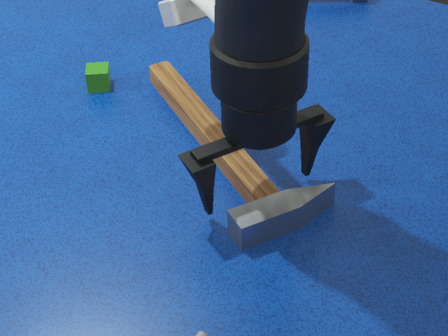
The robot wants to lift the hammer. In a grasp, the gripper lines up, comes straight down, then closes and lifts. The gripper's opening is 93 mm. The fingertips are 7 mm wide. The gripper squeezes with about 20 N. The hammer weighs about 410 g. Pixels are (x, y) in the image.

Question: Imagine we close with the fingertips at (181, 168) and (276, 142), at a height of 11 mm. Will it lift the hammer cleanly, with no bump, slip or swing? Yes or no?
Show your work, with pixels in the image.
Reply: Way in: clear.
The fingers overlap it by 7 mm from their tips.
Width at the pads: 22 mm
Once gripped, the pads press on it about 5° from head-on.
Weight: about 410 g
Center of mass: (265, 201), 70 mm horizontally from the middle of where it's gripped
That's more twist than the pads can resist.
Answer: No
